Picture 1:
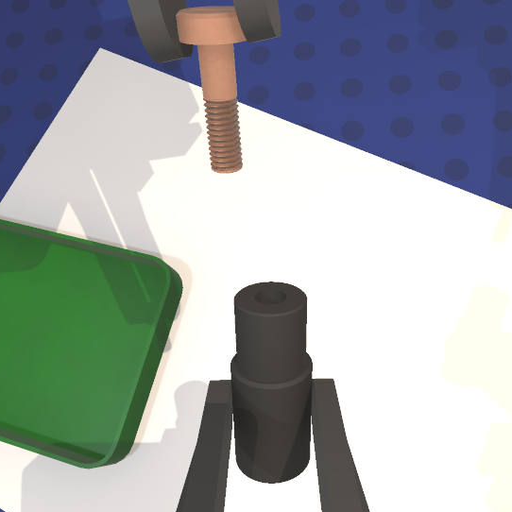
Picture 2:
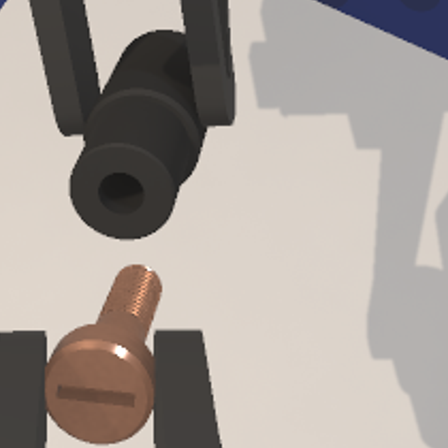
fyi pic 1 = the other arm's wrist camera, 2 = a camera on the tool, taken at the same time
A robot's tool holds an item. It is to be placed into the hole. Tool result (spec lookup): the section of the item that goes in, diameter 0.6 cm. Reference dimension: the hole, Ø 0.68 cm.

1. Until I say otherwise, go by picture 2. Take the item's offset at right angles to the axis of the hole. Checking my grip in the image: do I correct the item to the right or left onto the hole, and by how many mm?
Left, 6.2 mm
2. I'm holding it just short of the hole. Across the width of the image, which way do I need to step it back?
To the left.
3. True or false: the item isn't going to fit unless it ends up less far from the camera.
False
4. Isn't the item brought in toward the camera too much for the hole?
Yes
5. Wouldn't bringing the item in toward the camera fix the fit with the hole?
No
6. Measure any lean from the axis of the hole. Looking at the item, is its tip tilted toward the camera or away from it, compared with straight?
away
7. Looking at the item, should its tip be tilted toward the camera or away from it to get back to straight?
toward
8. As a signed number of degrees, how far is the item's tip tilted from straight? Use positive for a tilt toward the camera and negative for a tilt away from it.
-8°
